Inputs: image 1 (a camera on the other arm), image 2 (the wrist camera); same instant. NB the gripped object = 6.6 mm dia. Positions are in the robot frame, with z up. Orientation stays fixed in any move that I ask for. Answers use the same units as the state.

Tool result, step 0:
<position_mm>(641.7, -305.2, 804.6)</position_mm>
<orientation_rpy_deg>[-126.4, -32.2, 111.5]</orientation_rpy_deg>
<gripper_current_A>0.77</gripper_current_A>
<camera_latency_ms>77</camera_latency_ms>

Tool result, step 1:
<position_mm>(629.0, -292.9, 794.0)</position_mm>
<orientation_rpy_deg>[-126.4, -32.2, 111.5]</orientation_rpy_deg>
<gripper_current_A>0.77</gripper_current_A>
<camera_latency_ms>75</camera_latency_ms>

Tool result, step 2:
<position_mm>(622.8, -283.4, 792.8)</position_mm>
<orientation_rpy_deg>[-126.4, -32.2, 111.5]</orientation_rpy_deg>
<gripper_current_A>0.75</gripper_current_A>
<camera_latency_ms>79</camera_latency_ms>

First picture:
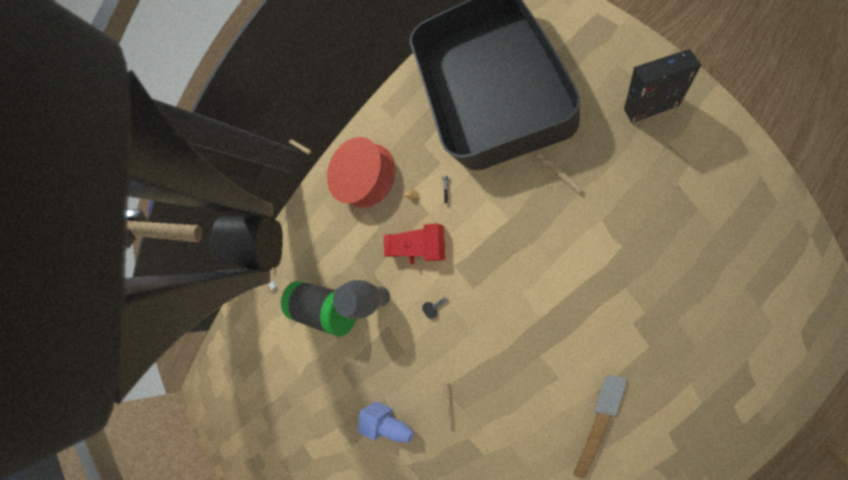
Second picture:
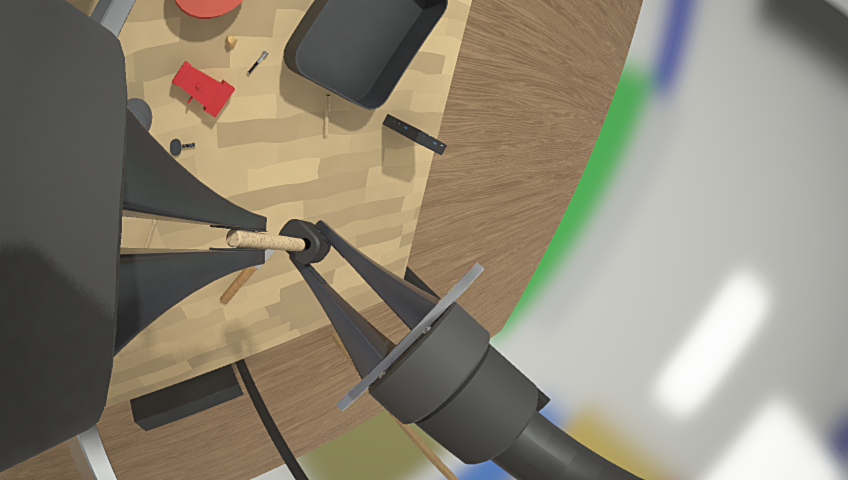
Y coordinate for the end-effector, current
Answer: -283.4 mm
